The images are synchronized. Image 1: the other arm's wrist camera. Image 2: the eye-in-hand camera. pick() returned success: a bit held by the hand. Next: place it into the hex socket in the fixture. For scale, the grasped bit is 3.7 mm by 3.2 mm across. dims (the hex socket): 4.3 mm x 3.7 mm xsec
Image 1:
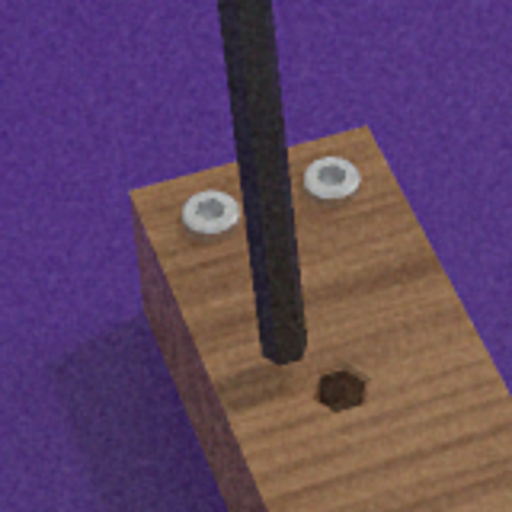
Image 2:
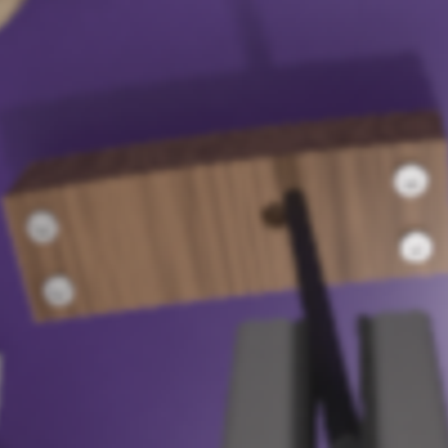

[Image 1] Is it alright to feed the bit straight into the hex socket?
No. Tilt the bit's rear end 3 deg right and 7 deg closer to the camera, pivoting on its tip. Roll it 3 deg counterclockwise, as seen from its rear end. Shift the bit 4.1 mm right and 2.0 mm closer to the camera. Then slide it straight in.
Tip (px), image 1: (284, 351)
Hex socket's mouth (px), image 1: (340, 387)
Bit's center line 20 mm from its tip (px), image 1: (261, 151)
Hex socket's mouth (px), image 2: (275, 216)
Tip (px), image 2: (294, 198)
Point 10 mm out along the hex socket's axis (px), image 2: (270, 244)
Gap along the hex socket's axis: 2.2 mm
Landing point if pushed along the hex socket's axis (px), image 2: (295, 192)
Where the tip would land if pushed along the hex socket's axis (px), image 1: (285, 368)
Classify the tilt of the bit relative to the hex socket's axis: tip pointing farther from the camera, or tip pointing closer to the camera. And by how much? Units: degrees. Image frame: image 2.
2 deg farther
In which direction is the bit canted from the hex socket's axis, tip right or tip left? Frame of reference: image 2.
Left
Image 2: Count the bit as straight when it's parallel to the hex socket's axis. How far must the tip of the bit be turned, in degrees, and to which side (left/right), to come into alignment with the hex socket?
7 degrees, right
